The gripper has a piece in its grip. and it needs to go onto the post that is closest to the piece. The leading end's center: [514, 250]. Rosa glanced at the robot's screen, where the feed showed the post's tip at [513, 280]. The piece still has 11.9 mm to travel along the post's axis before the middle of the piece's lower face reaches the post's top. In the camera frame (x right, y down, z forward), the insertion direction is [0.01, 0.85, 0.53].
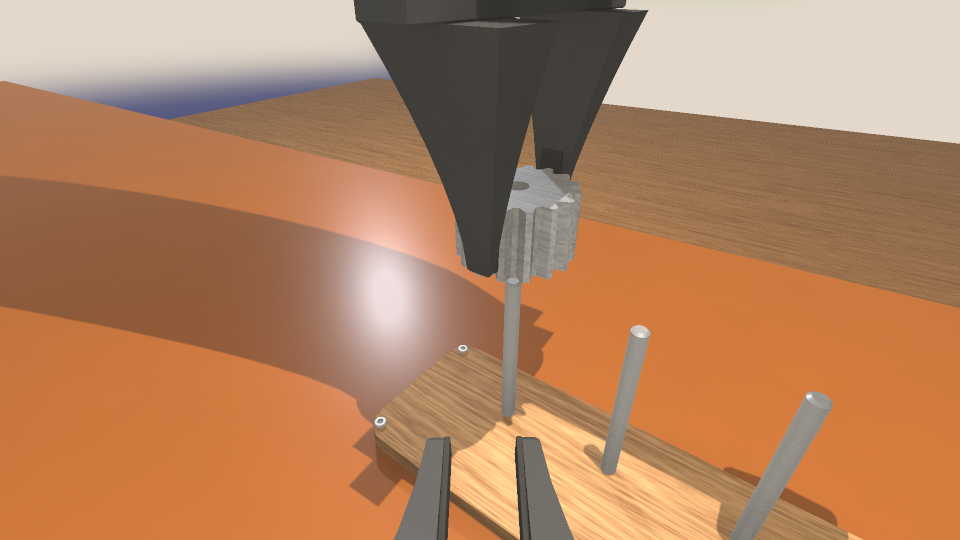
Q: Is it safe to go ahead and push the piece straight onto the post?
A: Yes. It's lined up and straight, so push it straight on.
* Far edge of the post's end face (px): [513, 277]
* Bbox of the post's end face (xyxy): [507, 277, 519, 283]
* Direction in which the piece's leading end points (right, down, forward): [0.01, 0.85, 0.53]
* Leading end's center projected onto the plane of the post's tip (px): [513, 280]
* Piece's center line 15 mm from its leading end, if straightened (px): [516, 208]
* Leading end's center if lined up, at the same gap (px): [514, 250]
